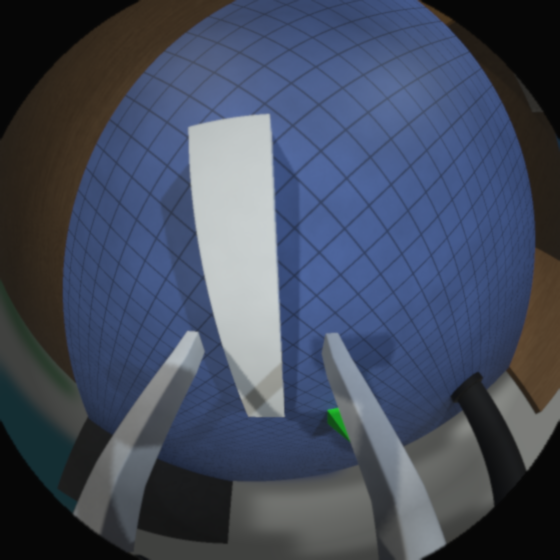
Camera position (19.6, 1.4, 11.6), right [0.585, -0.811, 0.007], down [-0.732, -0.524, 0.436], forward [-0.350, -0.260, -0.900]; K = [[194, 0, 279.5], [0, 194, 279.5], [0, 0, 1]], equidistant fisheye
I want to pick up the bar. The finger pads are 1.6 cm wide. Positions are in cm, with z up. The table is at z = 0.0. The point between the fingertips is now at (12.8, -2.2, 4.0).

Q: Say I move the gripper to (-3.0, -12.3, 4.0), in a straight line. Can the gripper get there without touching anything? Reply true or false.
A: true
